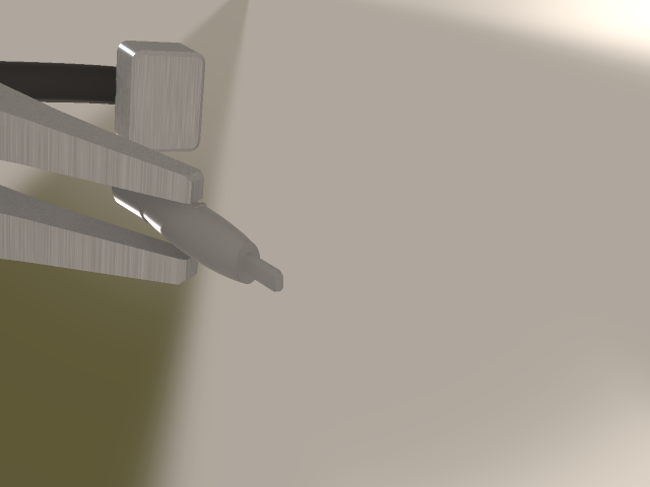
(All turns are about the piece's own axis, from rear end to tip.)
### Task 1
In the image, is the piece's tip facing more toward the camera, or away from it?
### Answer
Toward

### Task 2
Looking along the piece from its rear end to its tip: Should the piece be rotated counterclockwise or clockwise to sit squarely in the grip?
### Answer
Counterclockwise

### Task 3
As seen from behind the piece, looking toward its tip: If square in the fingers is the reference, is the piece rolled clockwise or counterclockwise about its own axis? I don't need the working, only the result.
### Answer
Clockwise

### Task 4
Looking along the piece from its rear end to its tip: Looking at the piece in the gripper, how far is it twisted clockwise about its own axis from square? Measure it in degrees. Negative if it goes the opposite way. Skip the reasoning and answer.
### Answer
10
